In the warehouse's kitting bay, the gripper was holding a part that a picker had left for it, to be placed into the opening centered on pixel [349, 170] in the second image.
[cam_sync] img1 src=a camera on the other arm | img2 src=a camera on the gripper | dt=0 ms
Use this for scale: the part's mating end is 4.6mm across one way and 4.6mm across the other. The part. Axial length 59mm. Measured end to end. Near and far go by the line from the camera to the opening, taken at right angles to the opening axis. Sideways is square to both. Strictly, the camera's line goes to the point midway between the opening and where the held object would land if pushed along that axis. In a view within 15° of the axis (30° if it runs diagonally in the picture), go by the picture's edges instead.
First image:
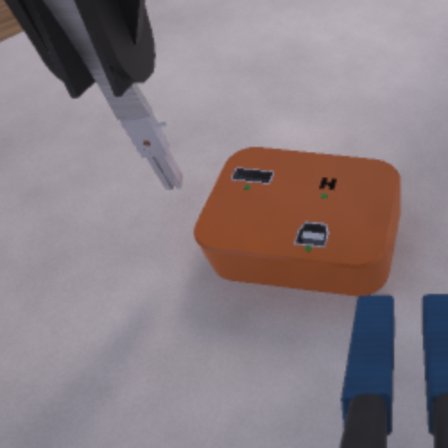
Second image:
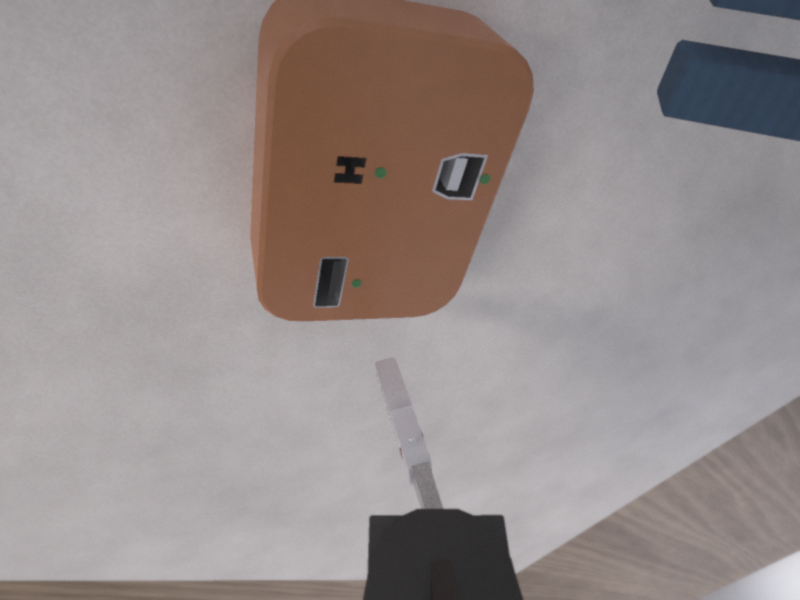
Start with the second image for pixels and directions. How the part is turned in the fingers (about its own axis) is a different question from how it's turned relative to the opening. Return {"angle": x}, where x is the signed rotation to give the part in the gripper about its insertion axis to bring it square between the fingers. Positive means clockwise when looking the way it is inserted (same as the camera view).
{"angle": 5.1}
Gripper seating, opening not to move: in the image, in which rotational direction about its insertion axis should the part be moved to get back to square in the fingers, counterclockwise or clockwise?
Clockwise
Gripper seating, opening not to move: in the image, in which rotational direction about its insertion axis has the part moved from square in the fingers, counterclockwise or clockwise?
Counterclockwise
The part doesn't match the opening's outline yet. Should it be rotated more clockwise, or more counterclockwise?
It should be rotated more clockwise.
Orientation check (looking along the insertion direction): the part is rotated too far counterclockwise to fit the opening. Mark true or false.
True
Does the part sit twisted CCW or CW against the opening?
It sits twisted 17.2° CCW.
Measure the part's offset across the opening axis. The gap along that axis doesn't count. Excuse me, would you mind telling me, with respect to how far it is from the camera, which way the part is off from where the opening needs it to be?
Too far from the camera
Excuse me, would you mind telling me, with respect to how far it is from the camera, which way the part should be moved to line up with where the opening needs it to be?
Nearer the camera
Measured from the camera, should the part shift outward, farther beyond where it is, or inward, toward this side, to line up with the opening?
Inward
